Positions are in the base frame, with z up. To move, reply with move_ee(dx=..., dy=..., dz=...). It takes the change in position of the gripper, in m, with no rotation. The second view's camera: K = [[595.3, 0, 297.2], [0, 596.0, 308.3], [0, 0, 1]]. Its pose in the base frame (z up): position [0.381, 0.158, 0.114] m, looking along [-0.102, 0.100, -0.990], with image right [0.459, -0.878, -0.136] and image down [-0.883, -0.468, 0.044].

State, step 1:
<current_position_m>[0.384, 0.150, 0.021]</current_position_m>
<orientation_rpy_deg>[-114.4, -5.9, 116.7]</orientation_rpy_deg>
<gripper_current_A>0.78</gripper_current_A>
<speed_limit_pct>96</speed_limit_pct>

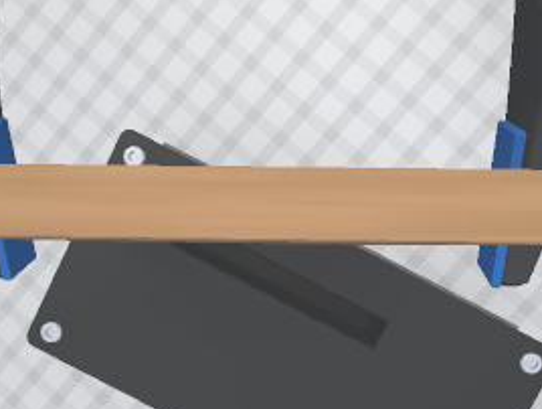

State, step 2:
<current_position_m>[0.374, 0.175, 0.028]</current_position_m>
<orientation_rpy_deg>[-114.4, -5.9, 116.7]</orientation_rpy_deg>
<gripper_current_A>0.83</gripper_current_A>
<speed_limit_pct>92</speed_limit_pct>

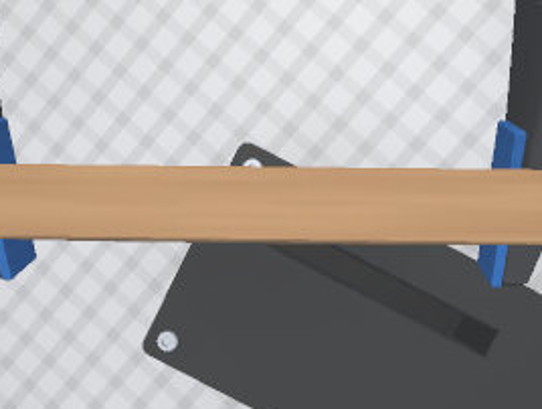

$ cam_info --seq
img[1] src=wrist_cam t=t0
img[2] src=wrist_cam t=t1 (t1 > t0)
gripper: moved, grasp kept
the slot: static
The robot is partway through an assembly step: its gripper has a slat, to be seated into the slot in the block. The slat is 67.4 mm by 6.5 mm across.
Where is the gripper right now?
[0.374, 0.175, 0.028]
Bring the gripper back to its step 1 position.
move_ee(dx=0.010, dy=-0.025, dz=-0.007)
